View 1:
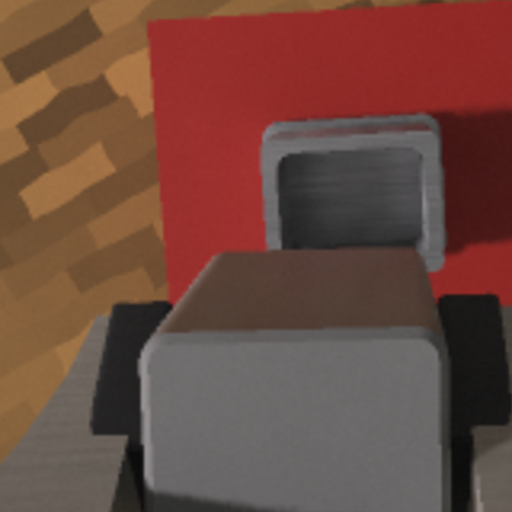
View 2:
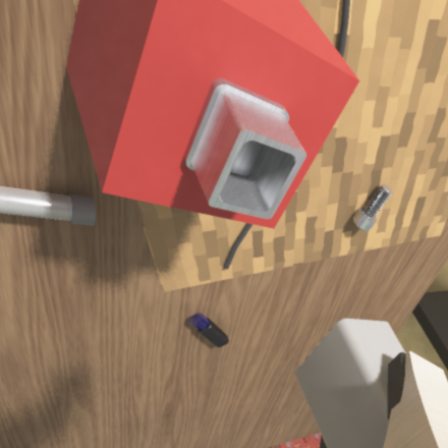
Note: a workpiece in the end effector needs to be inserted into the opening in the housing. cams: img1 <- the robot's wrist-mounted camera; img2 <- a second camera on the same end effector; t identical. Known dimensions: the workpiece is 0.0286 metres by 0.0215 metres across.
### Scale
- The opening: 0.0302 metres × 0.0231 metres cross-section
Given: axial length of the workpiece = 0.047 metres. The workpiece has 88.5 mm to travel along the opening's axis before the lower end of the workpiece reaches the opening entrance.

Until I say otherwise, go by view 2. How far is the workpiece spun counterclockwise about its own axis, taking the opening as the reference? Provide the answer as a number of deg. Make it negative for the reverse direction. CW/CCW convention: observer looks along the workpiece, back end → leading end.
-2
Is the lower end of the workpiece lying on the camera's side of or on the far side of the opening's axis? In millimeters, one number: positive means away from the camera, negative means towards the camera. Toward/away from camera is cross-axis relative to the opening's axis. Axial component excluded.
-5.7
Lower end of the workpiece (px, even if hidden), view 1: (318, 329)
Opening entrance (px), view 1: (352, 206)
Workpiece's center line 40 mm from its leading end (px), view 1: (300, 423)
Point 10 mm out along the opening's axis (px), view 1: (351, 212)
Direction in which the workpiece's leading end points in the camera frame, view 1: [0.00, -0.11, 0.99]
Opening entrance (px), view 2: (258, 179)
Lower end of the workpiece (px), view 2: (340, 346)
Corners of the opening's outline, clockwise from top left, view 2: (246, 137), (298, 156), (267, 213), (216, 201)
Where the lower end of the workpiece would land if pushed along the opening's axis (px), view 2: (251, 169)
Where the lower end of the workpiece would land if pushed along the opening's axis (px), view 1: (337, 229)
